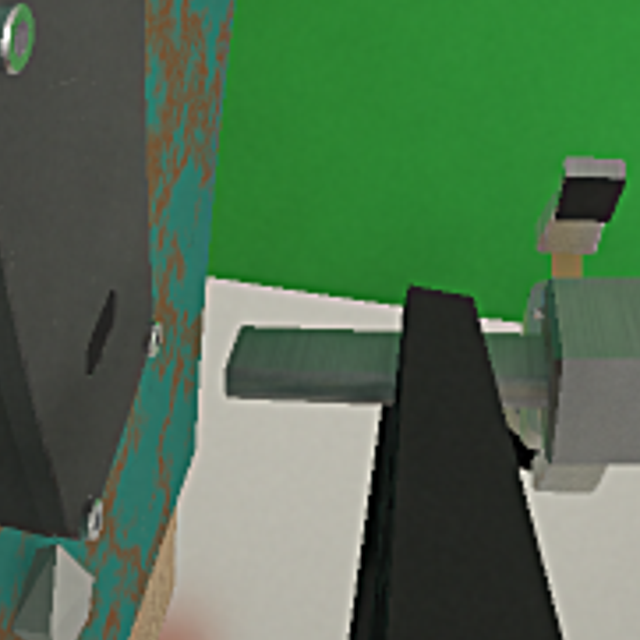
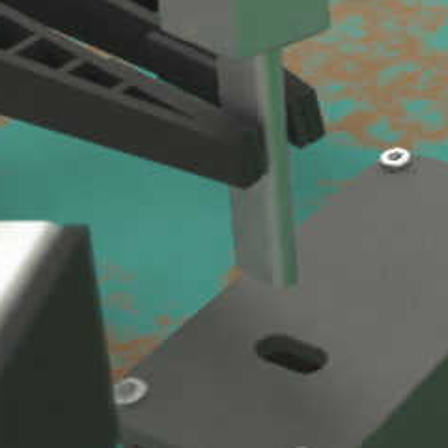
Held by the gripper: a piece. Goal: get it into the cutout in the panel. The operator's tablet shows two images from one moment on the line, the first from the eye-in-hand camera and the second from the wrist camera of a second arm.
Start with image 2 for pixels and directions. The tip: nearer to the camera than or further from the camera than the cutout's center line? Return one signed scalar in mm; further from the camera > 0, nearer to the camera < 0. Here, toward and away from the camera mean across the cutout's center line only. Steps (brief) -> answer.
Image 2: tip at (266, 271), cutout at (290, 353)
Image 1: tip at (235, 361), cutout at (102, 332)
Let g be the gap along the axis, d the offset away from image 2's camera, and s the offset to the right in image 2
s ≈ -0.9 mm
In image 2 it looks 14.3 mm out along the axis: 0.77 g + 0.64 d = 14.3
In image 1 it looks 19.1 mm out along the axis: 0.96 g - 0.27 d - 0.03 s = 19.1
Solving: g = 19.5 mm, d = -1.2 mm
Final answer: -1.2

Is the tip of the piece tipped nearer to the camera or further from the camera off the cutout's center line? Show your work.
Tip at (266, 271)
30 mm back along its center line: (253, 109)
If it were straight, that would be at (232, 124)
The difference has a component of 12.9 px further from the camera
At about 3.29 px/mm, that's 12.9 / 3.29 = 3.9 mm
Its back end leans asin(3.9 / 30) = 7° that way, so its tip points nearer to the camera
Final answer: Nearer

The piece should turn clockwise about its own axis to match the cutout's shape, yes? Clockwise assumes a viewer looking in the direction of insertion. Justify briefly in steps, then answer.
Across its tip, its midline runs from (254, 277) to (278, 266)
Matched to the cutout, that would run from (256, 278) to (277, 265)
So it's rolled about 9° clockwise
Final answer: No

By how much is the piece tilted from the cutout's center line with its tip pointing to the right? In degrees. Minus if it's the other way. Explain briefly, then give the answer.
Tip at (266, 271)
30 mm back along its center line: (253, 109)
If it were straight, that would be at (232, 124)
The difference has a component of 23.5 px to the right
At about 6.37 px/mm, that's 23.5 / 6.37 = 3.7 mm
Its back end leans asin(3.7 / 30) = 7° that way, so its tip points to the left
Final answer: -7

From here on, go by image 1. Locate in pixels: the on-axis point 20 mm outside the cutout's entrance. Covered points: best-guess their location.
(239, 356)

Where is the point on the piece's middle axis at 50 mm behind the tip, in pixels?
(594, 370)

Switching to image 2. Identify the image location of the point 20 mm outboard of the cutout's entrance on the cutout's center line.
(270, 264)

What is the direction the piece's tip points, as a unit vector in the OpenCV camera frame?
[-0.02, 0.90, 0.44]

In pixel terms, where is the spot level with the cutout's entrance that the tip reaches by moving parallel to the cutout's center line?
(286, 358)

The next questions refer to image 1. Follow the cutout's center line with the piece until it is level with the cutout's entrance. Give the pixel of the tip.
(104, 338)

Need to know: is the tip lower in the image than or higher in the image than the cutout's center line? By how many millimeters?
Lower, 0.8 mm
